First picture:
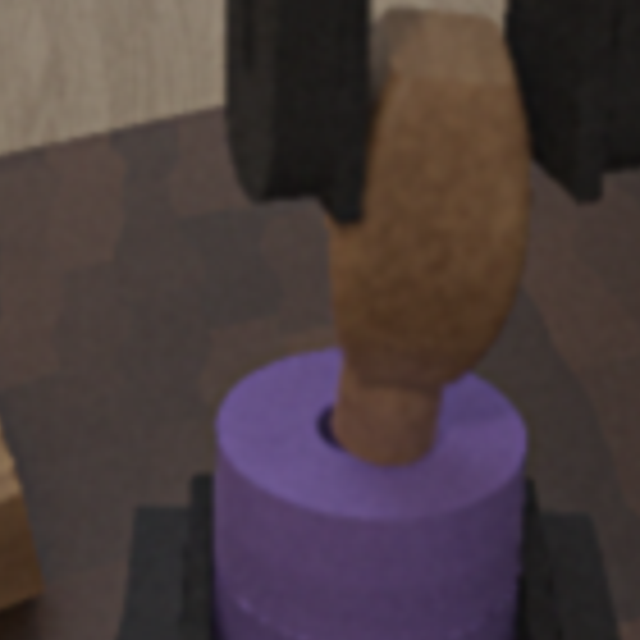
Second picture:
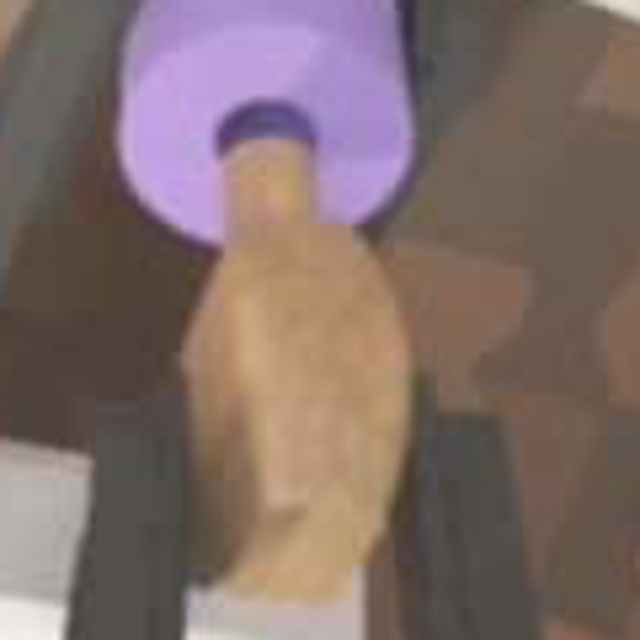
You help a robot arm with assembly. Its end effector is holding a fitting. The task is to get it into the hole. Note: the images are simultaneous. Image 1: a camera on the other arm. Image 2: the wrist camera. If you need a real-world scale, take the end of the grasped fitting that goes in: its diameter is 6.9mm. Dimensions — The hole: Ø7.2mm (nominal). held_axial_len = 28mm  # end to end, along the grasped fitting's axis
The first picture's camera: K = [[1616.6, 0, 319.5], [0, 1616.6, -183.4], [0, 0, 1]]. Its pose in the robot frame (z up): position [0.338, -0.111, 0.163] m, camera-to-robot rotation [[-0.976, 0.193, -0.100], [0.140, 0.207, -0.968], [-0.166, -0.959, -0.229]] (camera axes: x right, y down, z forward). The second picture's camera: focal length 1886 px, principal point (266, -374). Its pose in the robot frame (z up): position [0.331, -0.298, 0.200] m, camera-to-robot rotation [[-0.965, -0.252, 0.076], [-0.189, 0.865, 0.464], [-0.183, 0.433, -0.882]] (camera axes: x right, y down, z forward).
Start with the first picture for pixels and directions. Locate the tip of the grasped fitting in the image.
(383, 433)

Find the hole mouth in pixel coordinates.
(371, 425)

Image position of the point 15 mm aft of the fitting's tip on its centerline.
(416, 232)

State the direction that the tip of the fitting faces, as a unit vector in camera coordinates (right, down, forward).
[-0.13, 0.95, 0.29]

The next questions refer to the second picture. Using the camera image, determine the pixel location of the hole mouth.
(266, 139)

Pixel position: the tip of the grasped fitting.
(267, 168)

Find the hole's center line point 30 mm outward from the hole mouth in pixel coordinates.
(280, 514)

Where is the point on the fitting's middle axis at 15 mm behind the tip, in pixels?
(284, 358)

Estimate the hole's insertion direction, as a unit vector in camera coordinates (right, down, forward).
[-0.03, -0.45, 0.89]

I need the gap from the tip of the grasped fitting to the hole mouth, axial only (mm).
0.6

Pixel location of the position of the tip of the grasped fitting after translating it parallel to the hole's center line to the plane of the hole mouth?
(266, 161)

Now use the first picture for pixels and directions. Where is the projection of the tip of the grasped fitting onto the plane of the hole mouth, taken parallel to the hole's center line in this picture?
(382, 442)

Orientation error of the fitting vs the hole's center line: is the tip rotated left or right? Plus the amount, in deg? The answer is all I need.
5.6° left

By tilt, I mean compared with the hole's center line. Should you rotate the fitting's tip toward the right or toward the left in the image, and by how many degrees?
Toward the right, 5.6°

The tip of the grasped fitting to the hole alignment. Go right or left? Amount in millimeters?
0.8 mm left

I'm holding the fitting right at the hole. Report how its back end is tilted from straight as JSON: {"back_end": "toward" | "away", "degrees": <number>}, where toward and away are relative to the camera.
{"back_end": "toward", "degrees": 6.4}

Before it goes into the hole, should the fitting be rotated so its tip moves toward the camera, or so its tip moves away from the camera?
It should be rotated so its tip moves toward the camera.

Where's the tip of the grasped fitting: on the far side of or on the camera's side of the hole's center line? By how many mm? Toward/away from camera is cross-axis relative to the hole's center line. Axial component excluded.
1.8 mm to the camera's side

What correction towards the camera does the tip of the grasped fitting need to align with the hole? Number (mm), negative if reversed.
-1.8
